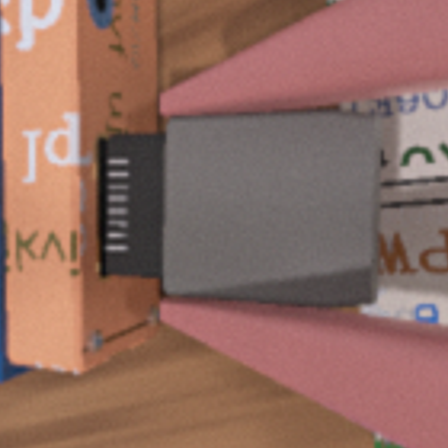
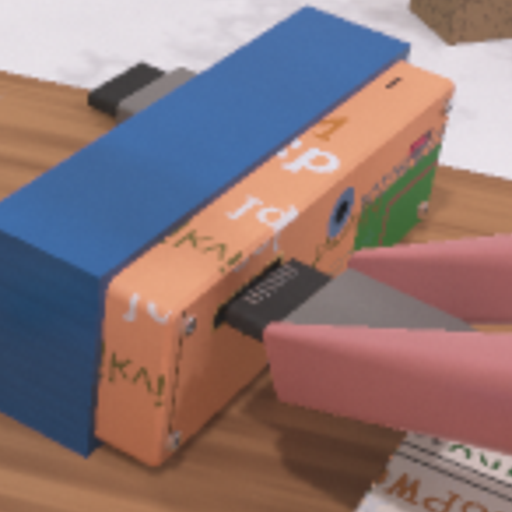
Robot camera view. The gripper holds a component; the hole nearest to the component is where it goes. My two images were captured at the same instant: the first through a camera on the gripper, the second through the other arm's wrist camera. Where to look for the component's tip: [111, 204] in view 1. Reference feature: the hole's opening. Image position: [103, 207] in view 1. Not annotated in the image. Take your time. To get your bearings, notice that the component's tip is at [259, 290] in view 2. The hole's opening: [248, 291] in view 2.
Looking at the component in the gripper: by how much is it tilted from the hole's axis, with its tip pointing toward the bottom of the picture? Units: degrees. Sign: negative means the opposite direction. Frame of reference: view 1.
-0.7
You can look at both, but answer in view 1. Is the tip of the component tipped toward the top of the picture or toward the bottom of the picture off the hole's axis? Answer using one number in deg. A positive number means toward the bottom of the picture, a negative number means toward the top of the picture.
-0.7
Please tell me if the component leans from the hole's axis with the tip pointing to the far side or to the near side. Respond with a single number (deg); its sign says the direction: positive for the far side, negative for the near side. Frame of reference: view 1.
-0.7
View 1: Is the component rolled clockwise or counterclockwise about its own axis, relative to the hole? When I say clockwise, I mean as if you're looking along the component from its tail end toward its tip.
Clockwise
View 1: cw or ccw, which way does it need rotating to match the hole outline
ccw
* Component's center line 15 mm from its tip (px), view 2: [322, 320]
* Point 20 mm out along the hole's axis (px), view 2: [333, 331]
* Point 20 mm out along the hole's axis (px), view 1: [210, 208]
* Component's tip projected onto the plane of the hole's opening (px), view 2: [250, 286]
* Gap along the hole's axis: 2 mm
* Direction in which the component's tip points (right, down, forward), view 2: [-0.82, -0.43, 0.38]
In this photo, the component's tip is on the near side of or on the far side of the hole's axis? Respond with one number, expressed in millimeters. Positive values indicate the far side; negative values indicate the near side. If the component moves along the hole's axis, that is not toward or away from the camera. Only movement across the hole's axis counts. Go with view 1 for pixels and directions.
-1
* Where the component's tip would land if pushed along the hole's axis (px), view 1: [101, 204]
